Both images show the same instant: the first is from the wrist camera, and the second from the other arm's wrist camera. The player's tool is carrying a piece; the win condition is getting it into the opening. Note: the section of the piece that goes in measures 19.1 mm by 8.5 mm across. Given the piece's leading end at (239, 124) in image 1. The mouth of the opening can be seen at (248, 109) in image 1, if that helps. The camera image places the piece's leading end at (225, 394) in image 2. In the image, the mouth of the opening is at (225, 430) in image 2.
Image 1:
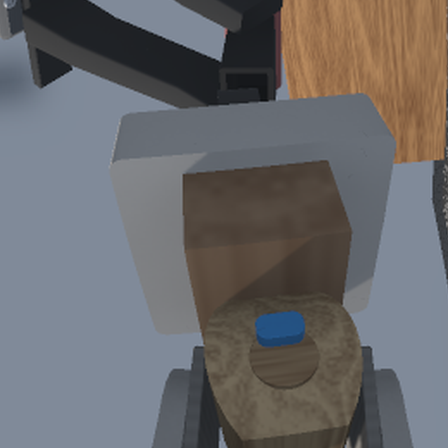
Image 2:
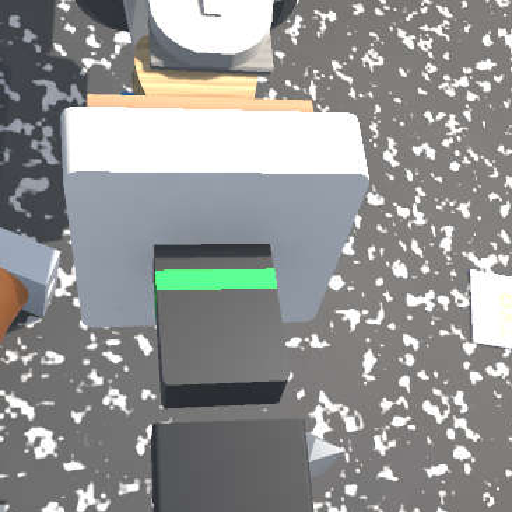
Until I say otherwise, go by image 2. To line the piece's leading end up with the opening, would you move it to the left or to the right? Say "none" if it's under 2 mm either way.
none
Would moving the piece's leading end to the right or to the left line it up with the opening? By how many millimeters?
0 mm
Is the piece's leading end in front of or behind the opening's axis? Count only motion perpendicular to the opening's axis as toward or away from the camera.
In front
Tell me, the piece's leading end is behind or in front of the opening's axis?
In front
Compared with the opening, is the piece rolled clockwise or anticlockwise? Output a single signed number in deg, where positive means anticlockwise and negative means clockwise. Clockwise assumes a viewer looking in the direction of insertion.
-1
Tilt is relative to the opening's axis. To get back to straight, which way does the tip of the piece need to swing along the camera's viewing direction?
Away from the camera
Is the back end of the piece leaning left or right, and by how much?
Left, 2°
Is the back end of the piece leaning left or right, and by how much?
Left, 2°
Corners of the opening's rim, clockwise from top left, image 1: (225, 73), (267, 72), (269, 143), (231, 143)
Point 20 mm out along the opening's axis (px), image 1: (243, 169)
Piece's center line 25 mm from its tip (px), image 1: (251, 203)
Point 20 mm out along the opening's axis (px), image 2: (217, 310)
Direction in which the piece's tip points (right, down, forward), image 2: [0.11, 0.89, -0.45]
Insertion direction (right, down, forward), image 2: [0.07, 0.95, -0.31]
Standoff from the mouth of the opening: 5 mm
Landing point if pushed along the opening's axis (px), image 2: (227, 427)
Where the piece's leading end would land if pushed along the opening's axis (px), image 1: (240, 110)
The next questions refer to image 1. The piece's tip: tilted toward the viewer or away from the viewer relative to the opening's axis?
Away
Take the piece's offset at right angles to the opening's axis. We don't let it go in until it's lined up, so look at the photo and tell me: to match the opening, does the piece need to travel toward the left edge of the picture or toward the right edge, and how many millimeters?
Toward the right edge, 2 mm
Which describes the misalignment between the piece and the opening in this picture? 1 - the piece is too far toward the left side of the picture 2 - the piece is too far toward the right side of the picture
1
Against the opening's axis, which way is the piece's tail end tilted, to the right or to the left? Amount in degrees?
9 degrees right
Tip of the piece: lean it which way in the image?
Right
